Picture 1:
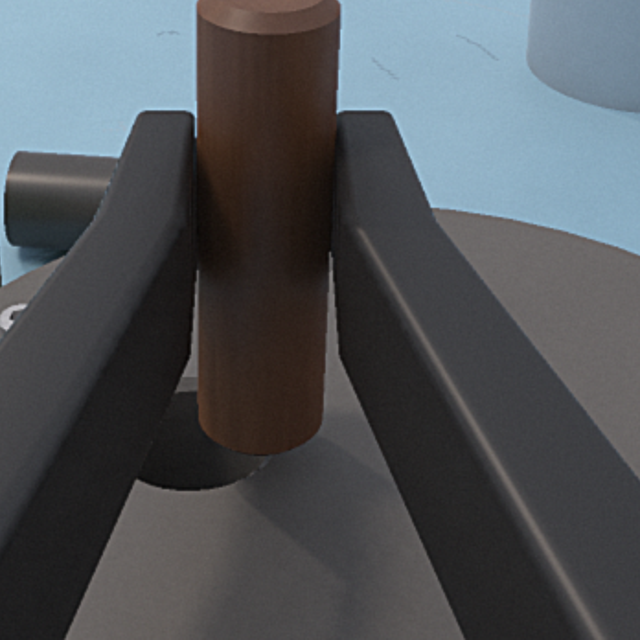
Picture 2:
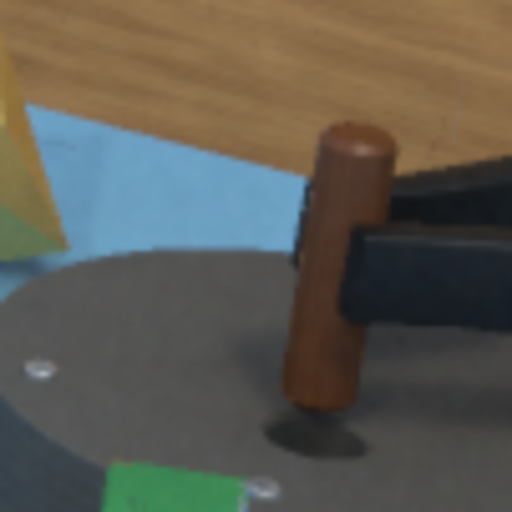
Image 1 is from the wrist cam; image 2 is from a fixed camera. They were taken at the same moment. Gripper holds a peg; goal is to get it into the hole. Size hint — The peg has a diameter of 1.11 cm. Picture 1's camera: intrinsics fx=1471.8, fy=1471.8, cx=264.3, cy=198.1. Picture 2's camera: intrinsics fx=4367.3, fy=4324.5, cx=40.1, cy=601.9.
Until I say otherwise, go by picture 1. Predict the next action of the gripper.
Shift the peg 6 mm left and 2 mm farther from the camera. Then push it straight in.
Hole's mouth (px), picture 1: (191, 430)
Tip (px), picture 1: (260, 424)
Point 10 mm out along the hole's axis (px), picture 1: (189, 341)
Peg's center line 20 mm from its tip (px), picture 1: (264, 232)
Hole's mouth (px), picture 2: (317, 434)
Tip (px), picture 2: (316, 400)
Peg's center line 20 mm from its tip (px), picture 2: (337, 272)
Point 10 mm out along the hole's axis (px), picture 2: (329, 371)
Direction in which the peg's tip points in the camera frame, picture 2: [-0.12, 0.89, 0.45]
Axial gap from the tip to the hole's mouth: 2 mm
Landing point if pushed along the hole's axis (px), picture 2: (313, 415)
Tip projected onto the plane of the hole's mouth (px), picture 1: (260, 446)
